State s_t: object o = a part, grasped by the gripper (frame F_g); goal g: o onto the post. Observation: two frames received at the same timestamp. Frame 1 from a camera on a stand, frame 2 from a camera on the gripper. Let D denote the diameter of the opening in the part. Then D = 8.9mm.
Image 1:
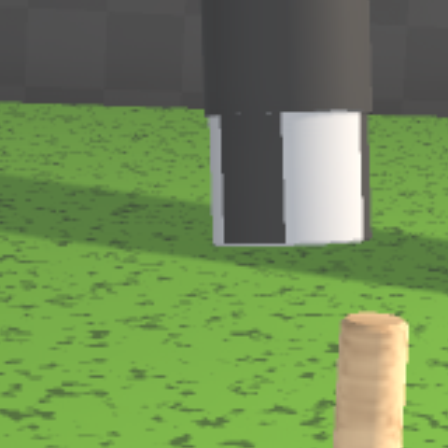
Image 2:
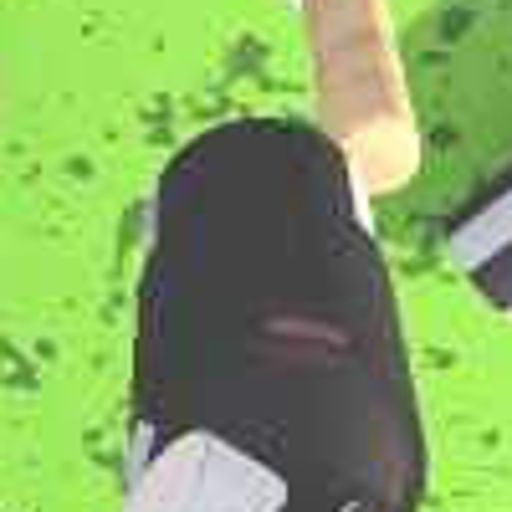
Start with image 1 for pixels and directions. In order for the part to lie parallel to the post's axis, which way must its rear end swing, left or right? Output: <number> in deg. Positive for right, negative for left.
5
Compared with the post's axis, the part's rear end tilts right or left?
left
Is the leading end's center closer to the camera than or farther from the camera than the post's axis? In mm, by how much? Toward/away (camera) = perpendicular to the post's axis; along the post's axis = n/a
closer, 4 mm
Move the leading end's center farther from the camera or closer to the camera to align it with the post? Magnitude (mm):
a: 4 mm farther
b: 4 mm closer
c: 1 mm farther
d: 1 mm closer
a
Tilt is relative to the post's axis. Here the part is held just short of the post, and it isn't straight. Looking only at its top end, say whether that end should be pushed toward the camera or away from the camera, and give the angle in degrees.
Toward the camera, 8°
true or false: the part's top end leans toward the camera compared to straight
false
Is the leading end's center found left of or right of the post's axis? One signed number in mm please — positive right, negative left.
-10
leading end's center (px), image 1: [292, 242]
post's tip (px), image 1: [374, 319]
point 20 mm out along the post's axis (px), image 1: [385, 152]
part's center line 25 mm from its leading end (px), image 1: [286, 27]
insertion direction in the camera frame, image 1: [-0.06, 0.99, 0.14]
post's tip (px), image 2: [374, 160]
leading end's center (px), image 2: [259, 219]
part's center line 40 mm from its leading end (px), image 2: [278, 493]
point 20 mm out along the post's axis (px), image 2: [402, 300]
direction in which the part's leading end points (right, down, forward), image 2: [0.00, -0.55, 0.83]
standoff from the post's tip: 9 mm
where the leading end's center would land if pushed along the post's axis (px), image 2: [252, 158]
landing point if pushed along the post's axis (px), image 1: [288, 320]
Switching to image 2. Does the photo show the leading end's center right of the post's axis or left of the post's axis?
left
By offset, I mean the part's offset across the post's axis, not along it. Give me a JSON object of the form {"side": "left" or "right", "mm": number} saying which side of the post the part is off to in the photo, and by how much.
{"side": "left", "mm": 10}
